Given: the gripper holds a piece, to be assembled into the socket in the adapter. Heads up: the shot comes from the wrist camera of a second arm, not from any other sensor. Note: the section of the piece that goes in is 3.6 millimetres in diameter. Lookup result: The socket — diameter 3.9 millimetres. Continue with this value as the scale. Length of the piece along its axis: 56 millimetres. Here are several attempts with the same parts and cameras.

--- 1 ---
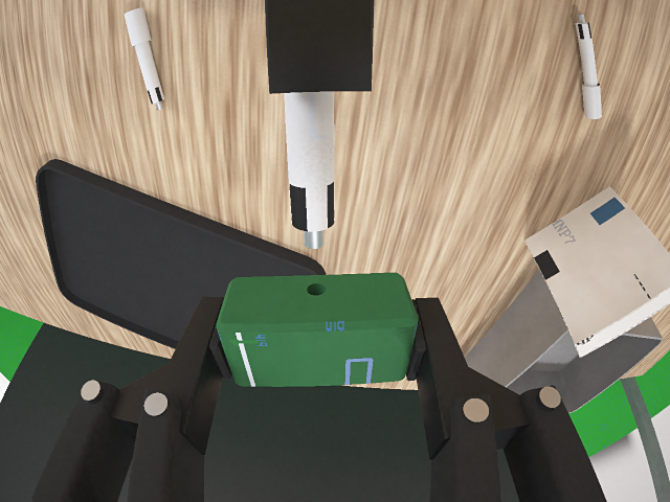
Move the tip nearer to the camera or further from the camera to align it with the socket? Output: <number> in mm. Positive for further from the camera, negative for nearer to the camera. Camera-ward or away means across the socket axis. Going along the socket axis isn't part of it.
0.0

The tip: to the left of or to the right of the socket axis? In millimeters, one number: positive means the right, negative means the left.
0.0
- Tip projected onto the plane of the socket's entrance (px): [316, 289]
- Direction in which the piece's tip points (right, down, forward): [0.00, 0.85, 0.53]
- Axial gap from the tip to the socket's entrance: 10.5 mm

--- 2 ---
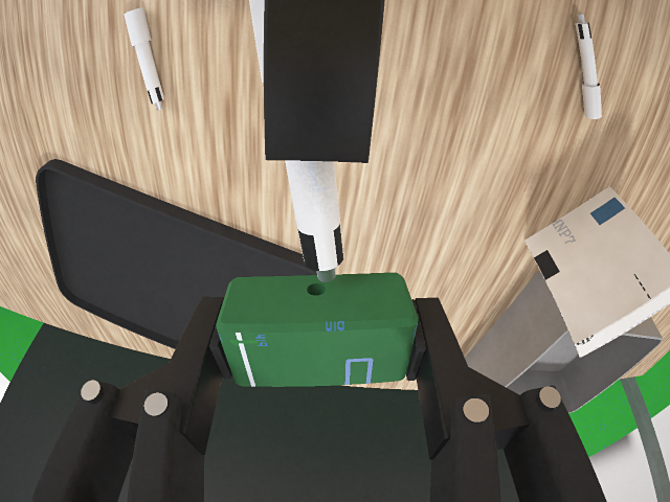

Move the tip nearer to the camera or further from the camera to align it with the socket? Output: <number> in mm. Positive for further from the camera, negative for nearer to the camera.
-0.3

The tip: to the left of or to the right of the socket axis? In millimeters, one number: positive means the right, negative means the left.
+2.2
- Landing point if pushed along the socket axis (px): [326, 288]
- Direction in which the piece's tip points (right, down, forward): [0.10, 0.80, 0.60]
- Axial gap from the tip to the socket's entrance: 2.9 mm

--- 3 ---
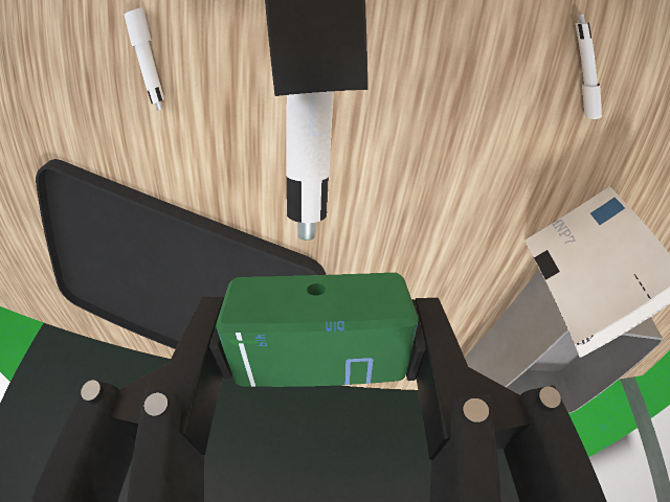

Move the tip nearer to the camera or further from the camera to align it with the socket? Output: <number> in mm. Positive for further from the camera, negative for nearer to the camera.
-3.6

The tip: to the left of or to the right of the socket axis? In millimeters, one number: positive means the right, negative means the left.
-1.4
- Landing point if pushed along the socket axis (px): [309, 278]
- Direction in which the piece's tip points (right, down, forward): [-0.05, 0.85, 0.53]
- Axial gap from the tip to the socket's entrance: 10.3 mm

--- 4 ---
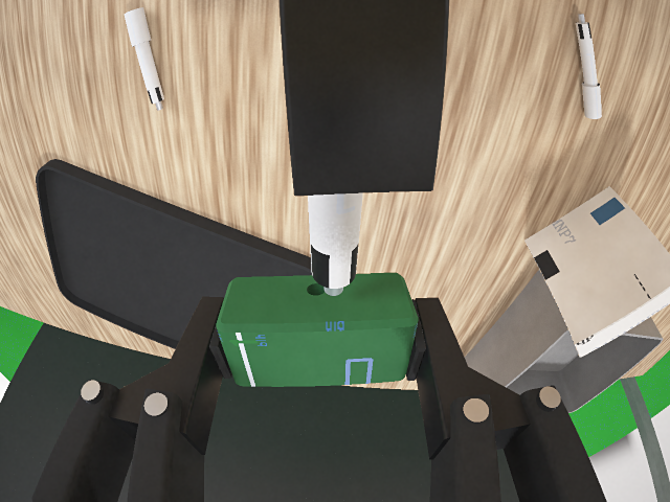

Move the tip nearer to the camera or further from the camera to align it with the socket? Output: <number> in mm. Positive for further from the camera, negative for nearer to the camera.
+5.1

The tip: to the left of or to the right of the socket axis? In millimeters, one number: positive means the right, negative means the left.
+3.3
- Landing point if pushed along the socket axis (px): [333, 305]
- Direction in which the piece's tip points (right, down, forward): [-0.01, 0.71, 0.71]
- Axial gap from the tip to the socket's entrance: 4.1 mm

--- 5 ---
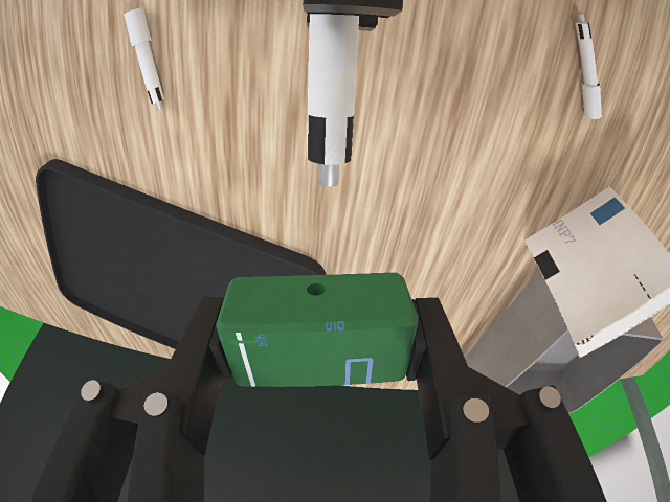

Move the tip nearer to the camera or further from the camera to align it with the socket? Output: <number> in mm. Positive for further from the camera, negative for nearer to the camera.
-3.2

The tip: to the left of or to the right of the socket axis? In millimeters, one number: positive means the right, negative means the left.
+2.9
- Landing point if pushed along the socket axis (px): [330, 279]
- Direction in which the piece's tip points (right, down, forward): [-0.04, 0.84, 0.54]
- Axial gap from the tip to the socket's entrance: 21.1 mm

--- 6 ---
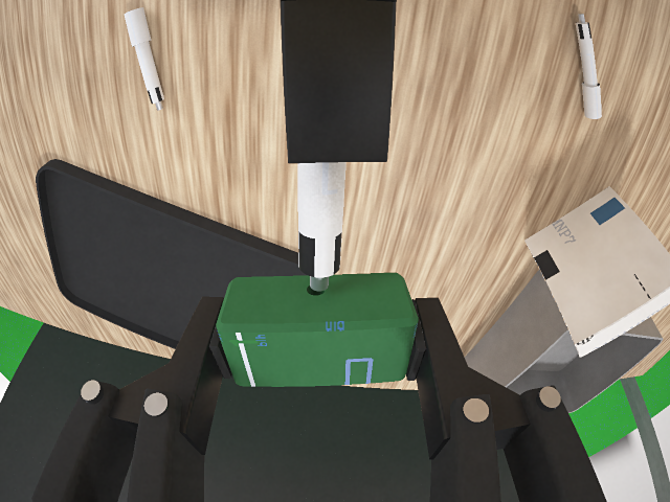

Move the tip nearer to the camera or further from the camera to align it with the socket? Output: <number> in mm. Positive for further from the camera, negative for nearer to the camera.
+1.8

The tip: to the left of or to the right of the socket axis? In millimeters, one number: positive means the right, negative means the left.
+0.6
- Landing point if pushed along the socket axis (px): [319, 294]
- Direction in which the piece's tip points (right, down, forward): [-0.04, 0.85, 0.53]
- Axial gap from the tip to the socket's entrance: 2.3 mm

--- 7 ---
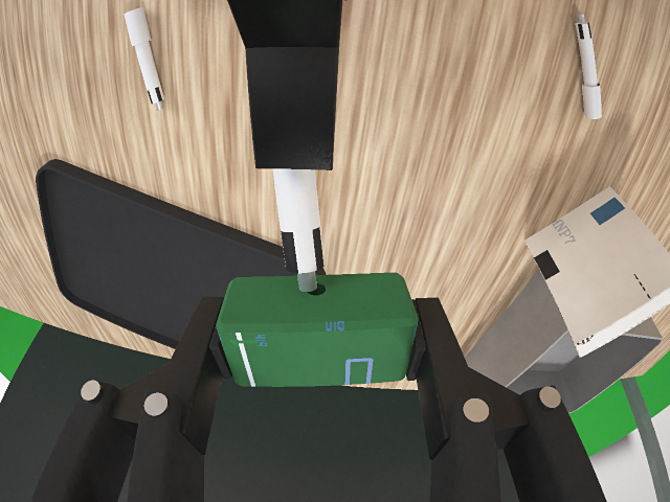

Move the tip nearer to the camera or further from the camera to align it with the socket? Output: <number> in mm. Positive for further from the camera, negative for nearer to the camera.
+0.4

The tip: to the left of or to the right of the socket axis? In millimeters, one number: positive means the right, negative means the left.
-1.6
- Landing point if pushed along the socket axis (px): [308, 290]
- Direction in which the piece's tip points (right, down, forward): [0.09, 0.95, 0.29]
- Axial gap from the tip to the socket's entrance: 0.6 mm

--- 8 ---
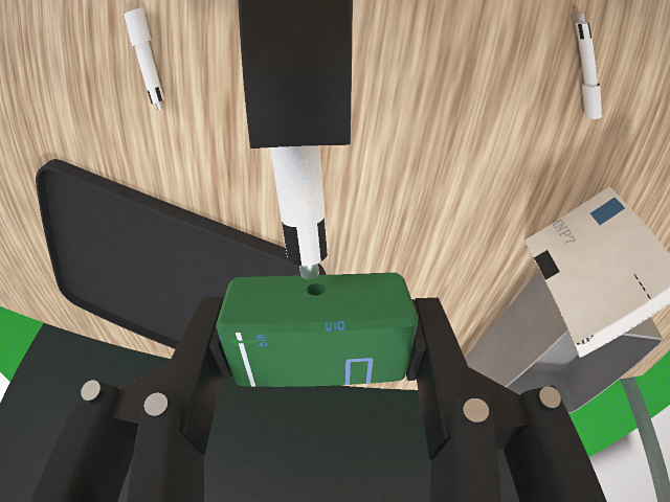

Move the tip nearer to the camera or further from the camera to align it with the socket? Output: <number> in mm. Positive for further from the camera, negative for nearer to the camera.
+0.5

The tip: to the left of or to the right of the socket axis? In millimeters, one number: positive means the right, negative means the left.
-1.1
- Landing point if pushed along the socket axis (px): [311, 291]
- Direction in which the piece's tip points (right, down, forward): [0.06, 0.83, 0.55]
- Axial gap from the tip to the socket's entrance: 4.2 mm
